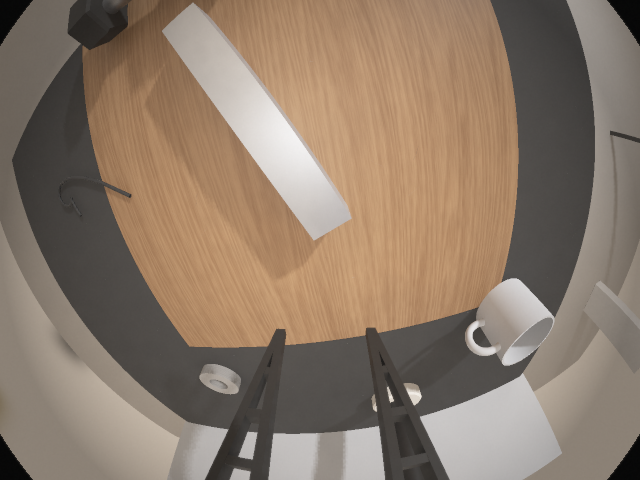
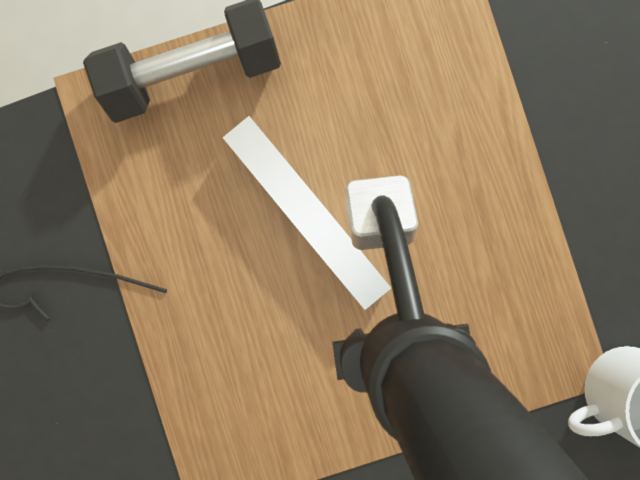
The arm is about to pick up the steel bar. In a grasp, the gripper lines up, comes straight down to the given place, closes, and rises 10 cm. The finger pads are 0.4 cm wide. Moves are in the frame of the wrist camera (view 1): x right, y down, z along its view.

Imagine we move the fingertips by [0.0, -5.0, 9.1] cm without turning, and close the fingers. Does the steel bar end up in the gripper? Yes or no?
No

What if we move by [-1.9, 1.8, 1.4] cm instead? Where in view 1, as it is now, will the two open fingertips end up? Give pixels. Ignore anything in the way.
[256, 350] and [324, 352]

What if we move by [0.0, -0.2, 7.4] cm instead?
[299, 293] and [347, 292]
